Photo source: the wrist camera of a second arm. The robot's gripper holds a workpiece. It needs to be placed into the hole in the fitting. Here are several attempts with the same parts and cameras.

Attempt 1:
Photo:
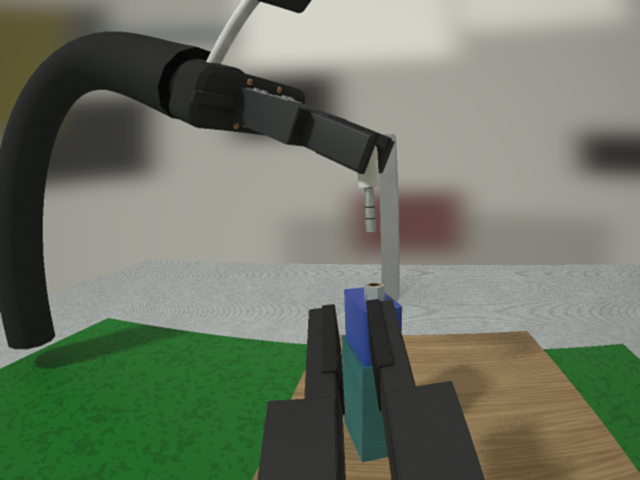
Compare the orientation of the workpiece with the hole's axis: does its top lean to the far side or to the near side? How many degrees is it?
3 degrees to the near side
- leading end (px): [370, 232]
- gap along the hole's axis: 35.5 mm

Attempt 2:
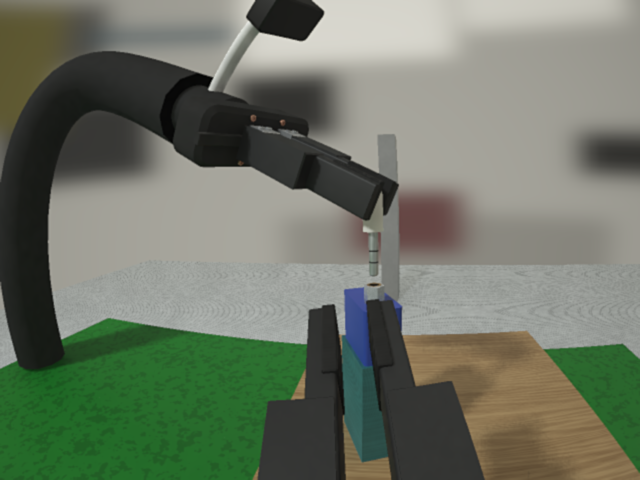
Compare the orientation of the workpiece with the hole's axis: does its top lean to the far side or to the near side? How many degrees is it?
0 degrees
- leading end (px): [374, 275]
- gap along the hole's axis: 6.4 mm

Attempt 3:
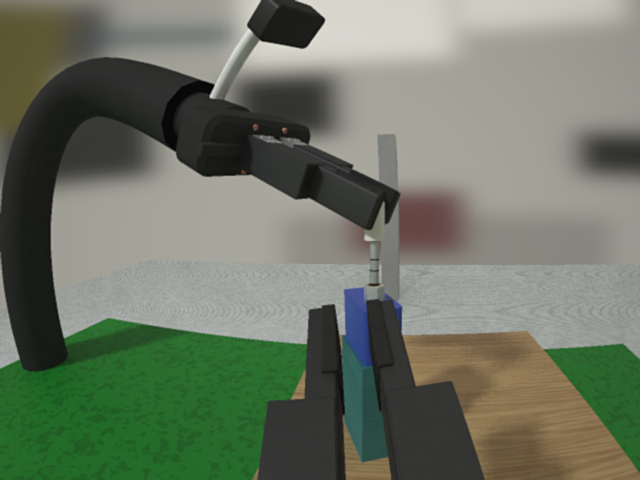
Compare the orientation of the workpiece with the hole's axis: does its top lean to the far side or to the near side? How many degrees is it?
1 degree to the far side
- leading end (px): [374, 283]
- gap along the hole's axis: 0.2 mm

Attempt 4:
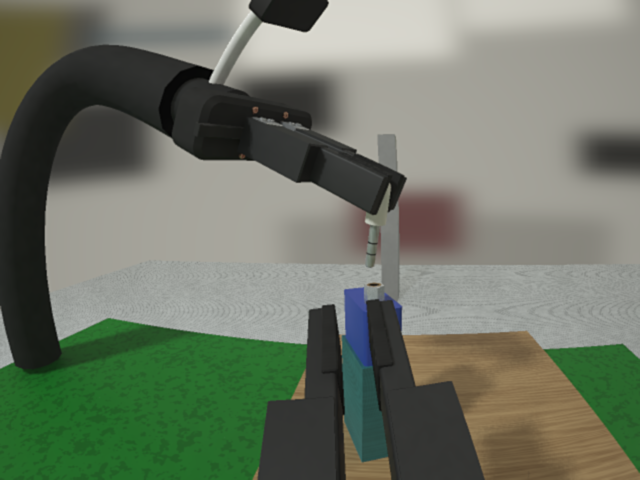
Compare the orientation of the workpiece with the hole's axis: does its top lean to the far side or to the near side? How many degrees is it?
9 degrees to the near side
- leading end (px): [369, 266]
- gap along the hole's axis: 13.0 mm

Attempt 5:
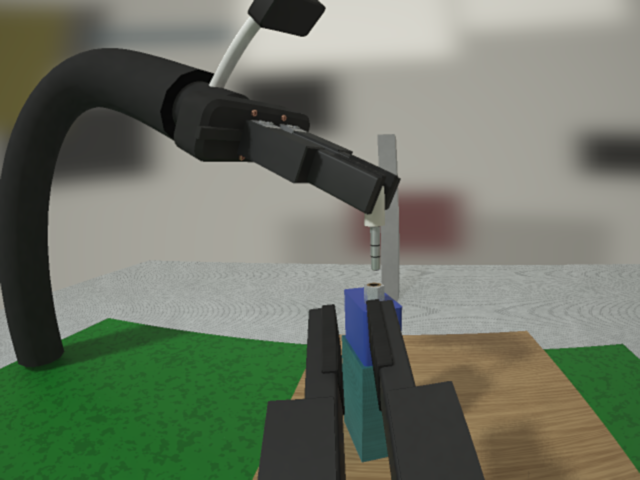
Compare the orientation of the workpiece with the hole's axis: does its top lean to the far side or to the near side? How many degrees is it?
0 degrees
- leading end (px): [375, 270]
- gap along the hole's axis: 10.2 mm

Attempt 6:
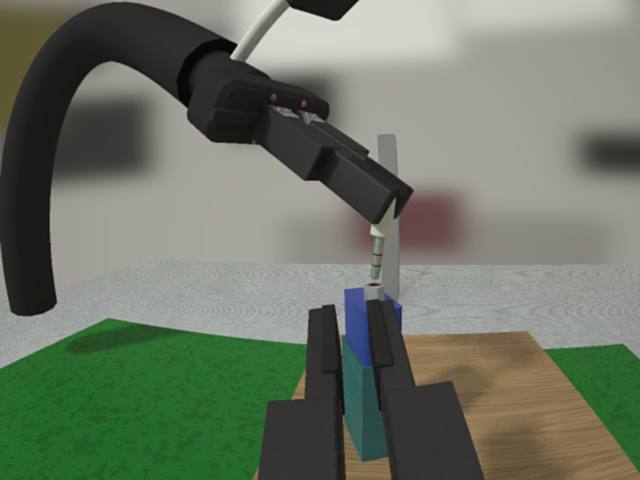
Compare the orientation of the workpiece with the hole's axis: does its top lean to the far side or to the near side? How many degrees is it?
5 degrees to the near side
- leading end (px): [374, 278]
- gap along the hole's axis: 5.2 mm

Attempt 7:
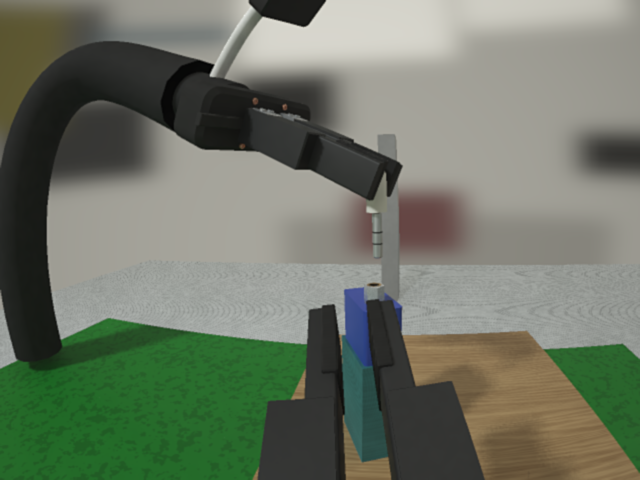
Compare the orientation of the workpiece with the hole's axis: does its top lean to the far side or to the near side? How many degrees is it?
0 degrees
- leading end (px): [377, 257]
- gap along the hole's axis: 19.0 mm

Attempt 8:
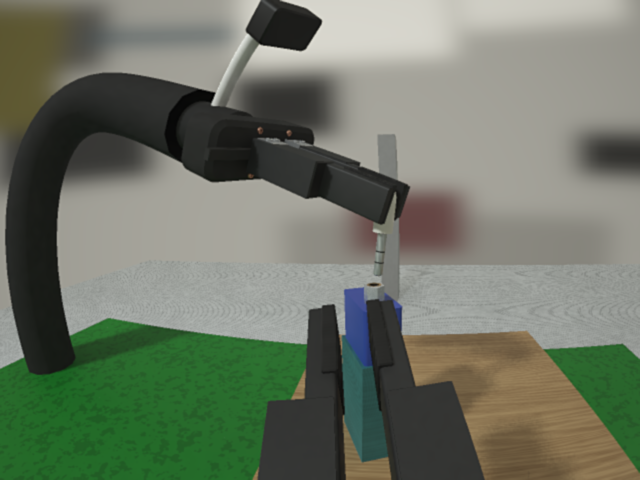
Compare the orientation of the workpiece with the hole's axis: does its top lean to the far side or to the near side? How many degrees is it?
1 degree to the near side
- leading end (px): [377, 275]
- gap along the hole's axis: 5.3 mm
